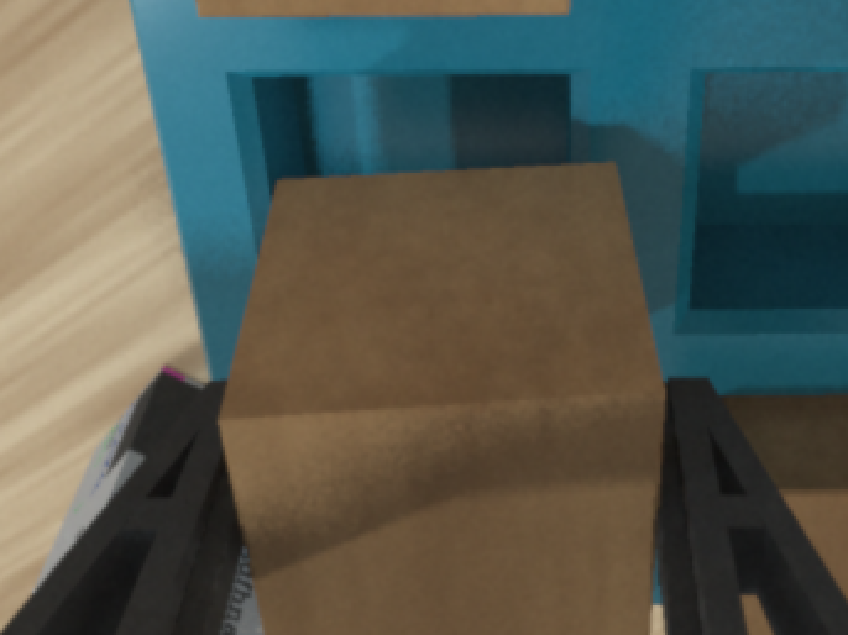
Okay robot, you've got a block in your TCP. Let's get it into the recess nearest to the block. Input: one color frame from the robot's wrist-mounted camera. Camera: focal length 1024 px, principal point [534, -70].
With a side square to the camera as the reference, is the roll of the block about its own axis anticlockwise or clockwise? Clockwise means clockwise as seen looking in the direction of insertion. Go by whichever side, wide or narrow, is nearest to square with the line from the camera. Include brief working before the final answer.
Across its leading end, its midline runs from [301, 302] to [607, 284]
Square to the camera, that would run from [301, 297] to [607, 290]
So it's rolled about 3° anticlockwise
Answer: anticlockwise
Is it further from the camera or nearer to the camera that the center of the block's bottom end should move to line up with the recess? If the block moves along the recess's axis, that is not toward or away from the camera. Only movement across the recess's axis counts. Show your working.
Leading end at [455, 293], recess at [418, 212]
Gap along the axis ≈ 9.4 mm
Pushed straight in, it lands at [461, 232]
Its miss has a component of 15.2 px further from the camera
Scale that way ≈ 6.72 px/mm
Offset = 15.2 / 6.72 = 2.3 mm
Answer: nearer
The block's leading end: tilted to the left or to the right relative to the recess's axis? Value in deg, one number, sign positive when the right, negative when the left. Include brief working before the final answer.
Leading end at [455, 293]
20 mm back along its center line: [455, 460]
If it were straight, that would be at [439, 461]
The difference has a component of 15.4 px to the right
At about 11.11 px/mm, that's 15.4 / 11.11 = 1.4 mm
Its back end leans asin(1.4 / 20) = 4° that way, so its leading end points to the left
Answer: -4
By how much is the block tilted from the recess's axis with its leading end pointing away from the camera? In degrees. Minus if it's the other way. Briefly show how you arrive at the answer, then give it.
If it were straight, the block would be seen about 46° from end-on
It's seen about 45° from end-on
Its back end leans 46 - 45 = 1° nearer to the camera, so its leading end points further from the camera
Answer: 1
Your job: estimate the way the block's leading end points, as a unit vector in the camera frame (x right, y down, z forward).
[-0.07, -0.43, 0.90]
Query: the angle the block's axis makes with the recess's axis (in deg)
4 degrees
